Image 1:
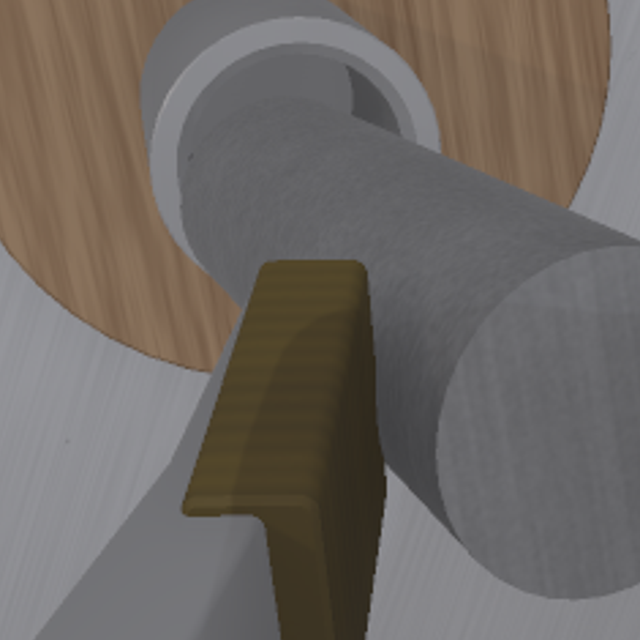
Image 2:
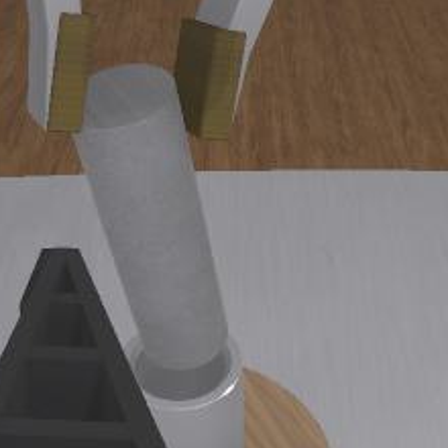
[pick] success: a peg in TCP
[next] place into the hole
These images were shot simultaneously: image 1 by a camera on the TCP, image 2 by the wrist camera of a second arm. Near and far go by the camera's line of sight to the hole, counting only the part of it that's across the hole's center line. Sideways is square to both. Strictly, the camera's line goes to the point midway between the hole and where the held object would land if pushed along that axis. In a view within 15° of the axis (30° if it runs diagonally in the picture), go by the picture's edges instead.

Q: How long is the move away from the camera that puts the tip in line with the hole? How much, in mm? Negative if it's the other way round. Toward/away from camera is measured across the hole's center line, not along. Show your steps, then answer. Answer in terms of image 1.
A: Image 1: tip at [285, 199], hole at [300, 161]
Image 2: tip at [185, 335], hole at [180, 361]
Let g be the gap along the axis, d the offset away from image 1's camera, and s the offset to the right in image 1
s ≈ -4.6 mm
In image 1 it looks 3.7 mm out along the axis: 0.26 g + 0.97 d + 0.04 s = 3.7
In image 2 it looks 9.1 mm out along the axis: 0.69 g + 0.56 d - 0.45 s = 9.1
Solving: g = 8.9 mm, d = 1.6 mm
=> -1.6
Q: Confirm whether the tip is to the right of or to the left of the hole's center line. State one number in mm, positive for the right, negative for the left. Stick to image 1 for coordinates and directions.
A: -4.6
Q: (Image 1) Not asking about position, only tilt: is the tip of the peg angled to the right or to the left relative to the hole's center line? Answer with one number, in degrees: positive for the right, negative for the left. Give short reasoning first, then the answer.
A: Tip at [285, 199]
50 mm back along its center line: [399, 279]
If it were straight, that would be at [339, 308]
The difference has a component of 66.8 px to the right
At about 8.81 px/mm, that's 66.8 / 8.81 = 7.6 mm
Its tail end leans asin(7.6 / 50) = 9° that way, so its tip points to the left
=> -9
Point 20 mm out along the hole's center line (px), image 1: [319, 193]
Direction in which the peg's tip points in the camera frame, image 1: [-0.44, -0.16, 0.88]
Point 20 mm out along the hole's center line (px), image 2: [176, 321]
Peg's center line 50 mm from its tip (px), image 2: [156, 232]
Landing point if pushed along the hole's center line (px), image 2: [186, 352]
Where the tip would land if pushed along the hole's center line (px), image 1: [278, 185]
